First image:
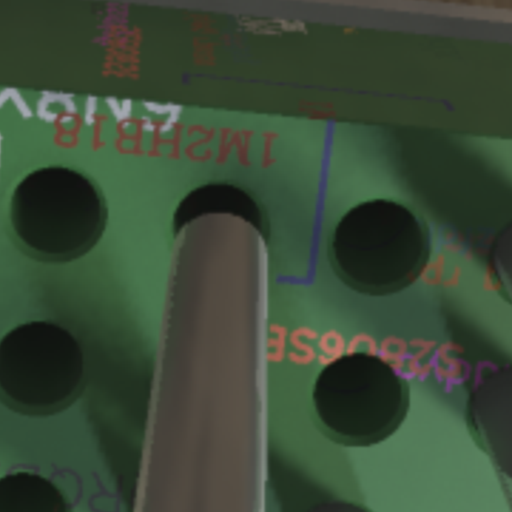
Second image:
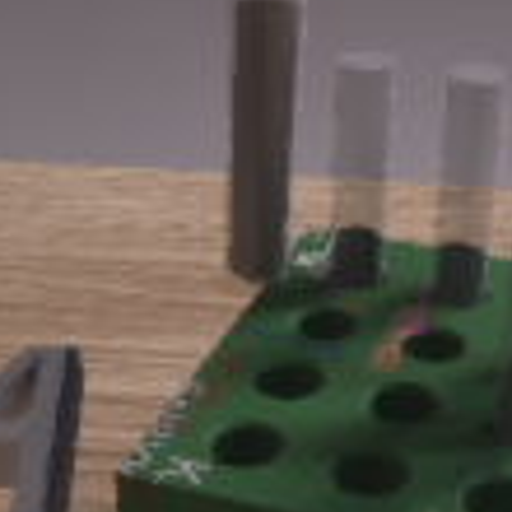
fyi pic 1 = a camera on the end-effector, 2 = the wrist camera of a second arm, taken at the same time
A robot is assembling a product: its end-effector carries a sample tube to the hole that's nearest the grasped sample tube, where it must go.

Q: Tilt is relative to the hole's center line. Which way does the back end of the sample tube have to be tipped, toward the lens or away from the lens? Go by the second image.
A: Away from the lens
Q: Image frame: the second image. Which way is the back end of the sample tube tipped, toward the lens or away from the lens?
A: Toward the lens
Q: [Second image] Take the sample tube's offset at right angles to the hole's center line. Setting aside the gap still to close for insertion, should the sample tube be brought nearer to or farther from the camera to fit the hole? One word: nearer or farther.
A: nearer
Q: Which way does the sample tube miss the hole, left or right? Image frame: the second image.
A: left
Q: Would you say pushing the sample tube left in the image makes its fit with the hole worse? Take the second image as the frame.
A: Yes
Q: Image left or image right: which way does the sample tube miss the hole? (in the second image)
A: Image left
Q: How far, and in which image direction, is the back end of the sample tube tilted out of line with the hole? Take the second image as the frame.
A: 2° to the right
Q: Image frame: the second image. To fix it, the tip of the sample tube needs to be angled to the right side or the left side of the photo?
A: It needs to be angled to the right side.
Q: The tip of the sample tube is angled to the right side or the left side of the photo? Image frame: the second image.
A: It is angled to the left side.
